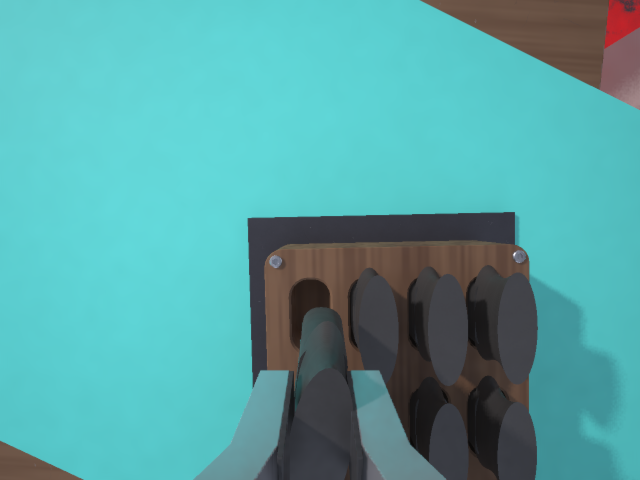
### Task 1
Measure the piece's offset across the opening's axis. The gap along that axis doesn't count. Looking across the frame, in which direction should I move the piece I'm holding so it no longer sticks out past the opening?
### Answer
To the left.
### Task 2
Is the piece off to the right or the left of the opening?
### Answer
It's off to the right.
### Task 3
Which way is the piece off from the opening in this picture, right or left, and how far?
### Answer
Right, 4.2 mm
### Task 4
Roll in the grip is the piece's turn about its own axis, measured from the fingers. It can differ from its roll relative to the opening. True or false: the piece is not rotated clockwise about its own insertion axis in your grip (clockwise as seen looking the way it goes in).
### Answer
False
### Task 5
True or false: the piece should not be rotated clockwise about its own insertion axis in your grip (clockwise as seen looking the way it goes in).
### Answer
True
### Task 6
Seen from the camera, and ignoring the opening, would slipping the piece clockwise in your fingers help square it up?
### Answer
No
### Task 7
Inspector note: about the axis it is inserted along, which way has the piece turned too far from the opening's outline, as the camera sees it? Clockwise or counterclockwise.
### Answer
clockwise
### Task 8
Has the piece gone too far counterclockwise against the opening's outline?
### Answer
No
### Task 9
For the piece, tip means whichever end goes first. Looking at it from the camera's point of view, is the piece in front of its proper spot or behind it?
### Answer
behind
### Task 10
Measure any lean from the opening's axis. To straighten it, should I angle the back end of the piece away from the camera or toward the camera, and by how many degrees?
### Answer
Toward the camera, 10 degrees
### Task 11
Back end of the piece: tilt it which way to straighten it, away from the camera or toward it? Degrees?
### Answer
Toward the camera, 10°
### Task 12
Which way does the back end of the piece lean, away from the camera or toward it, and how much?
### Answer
Away from the camera, 10 degrees.
